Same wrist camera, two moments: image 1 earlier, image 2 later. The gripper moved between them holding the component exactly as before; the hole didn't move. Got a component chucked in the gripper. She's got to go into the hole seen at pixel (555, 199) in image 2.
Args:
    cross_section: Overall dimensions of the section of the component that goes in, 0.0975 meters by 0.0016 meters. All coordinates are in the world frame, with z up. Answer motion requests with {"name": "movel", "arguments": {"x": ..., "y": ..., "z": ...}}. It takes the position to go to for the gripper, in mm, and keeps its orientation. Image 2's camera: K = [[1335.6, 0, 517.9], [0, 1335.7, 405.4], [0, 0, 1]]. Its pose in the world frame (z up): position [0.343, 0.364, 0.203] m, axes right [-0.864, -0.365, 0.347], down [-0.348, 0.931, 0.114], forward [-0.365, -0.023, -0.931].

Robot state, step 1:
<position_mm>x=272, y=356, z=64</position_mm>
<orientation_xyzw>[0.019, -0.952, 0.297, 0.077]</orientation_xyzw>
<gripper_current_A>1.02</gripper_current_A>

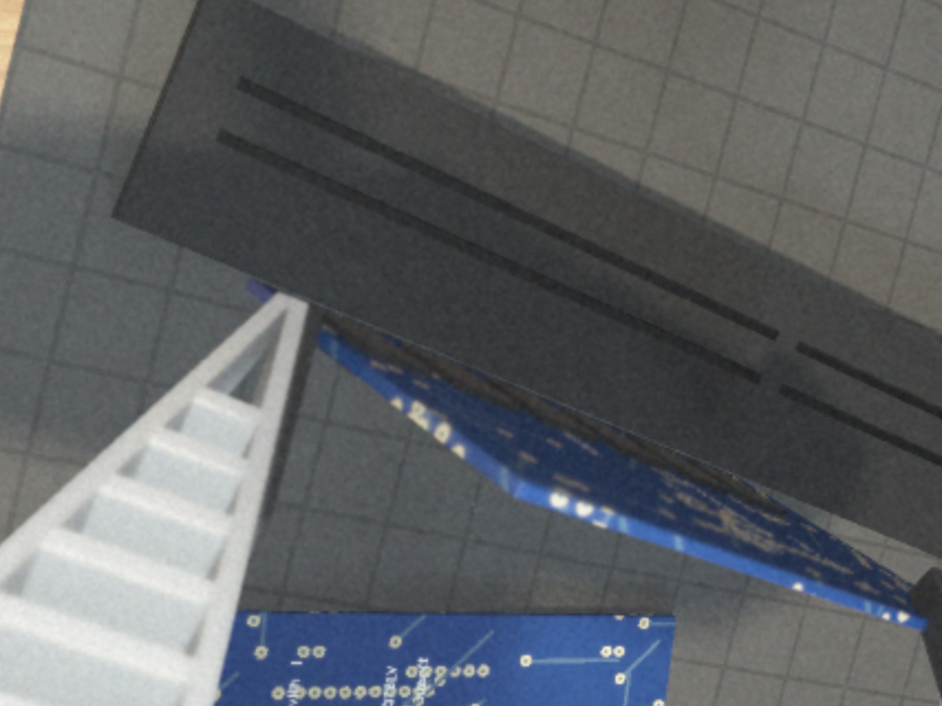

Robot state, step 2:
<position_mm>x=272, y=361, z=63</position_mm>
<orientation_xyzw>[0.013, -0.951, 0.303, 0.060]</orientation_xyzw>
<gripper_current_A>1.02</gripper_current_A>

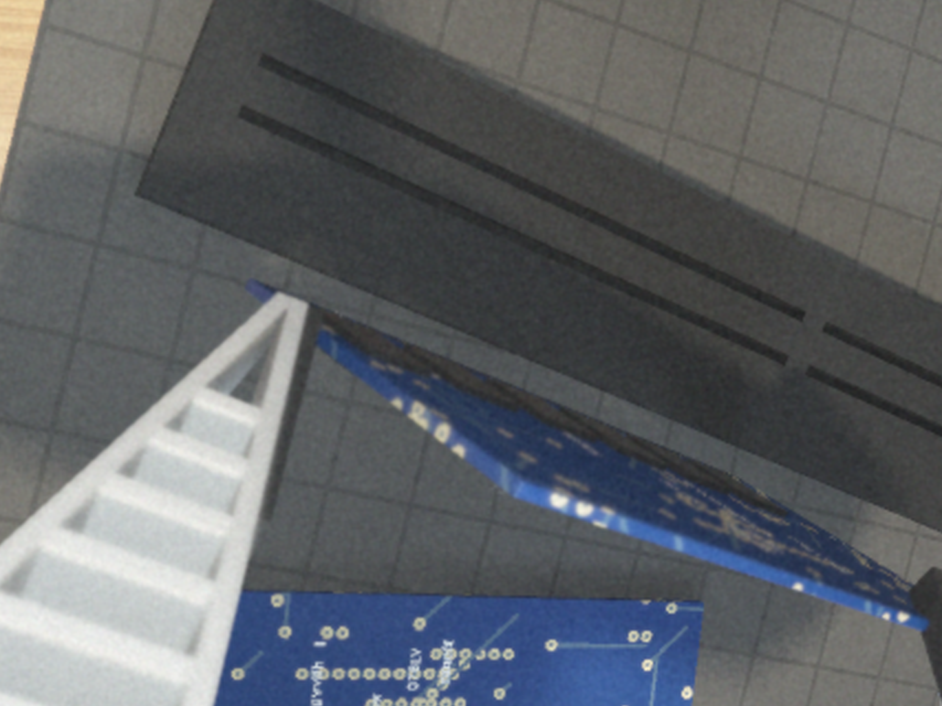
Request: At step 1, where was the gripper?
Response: x=272, y=356, z=64
